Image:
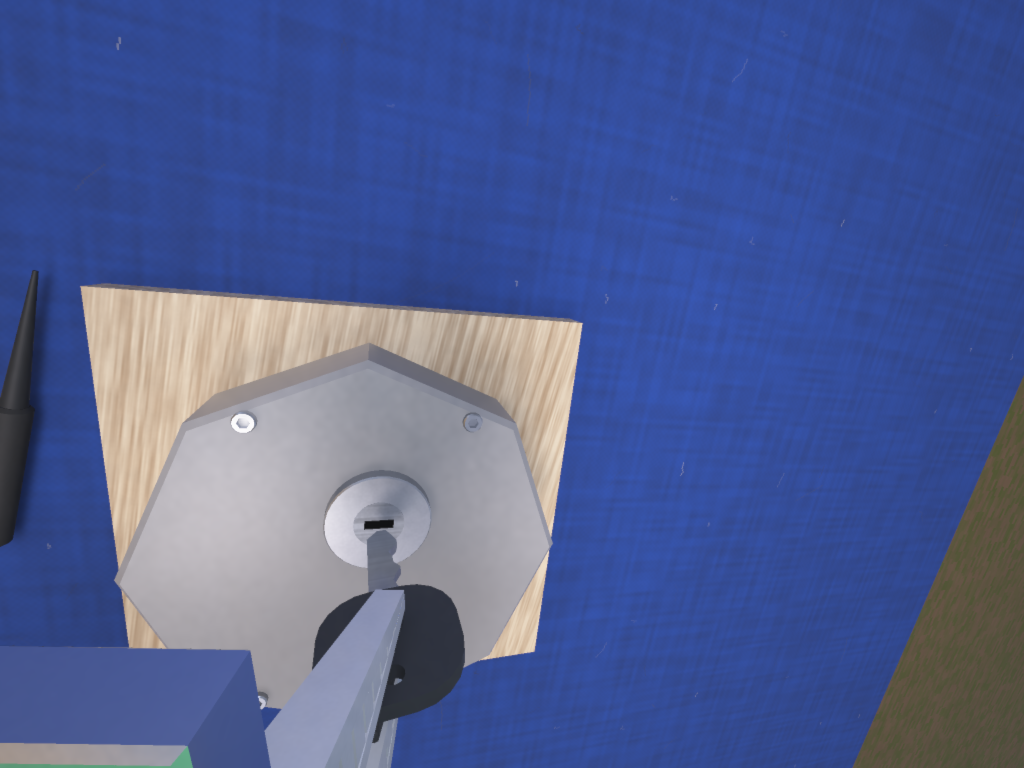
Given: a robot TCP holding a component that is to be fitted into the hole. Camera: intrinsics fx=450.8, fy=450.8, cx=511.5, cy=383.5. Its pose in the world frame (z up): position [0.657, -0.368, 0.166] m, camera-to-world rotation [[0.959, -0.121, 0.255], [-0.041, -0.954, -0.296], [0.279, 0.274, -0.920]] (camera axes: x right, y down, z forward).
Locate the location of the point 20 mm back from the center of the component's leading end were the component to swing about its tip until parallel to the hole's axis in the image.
(382, 586)
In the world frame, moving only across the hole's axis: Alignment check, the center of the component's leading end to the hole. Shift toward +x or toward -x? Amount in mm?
0.5 mm -x
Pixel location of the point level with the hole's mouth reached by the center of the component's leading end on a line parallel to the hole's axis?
(381, 525)
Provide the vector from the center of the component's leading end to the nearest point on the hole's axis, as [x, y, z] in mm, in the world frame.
[-0.5, 0.3, 0.0]
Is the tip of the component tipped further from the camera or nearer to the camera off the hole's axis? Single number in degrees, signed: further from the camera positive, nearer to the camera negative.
0
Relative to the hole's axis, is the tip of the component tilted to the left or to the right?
Left
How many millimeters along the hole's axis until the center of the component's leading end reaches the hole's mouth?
4.2 mm
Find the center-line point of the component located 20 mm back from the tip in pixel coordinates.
(385, 586)
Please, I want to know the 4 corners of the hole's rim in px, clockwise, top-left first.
(364, 521), (393, 519), (393, 527), (364, 529)
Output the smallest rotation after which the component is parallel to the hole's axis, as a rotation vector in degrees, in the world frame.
[-1, -2, 0]
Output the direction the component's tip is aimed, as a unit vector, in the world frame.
[-0.03, 0.01, -1.00]
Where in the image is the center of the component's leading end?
(381, 534)
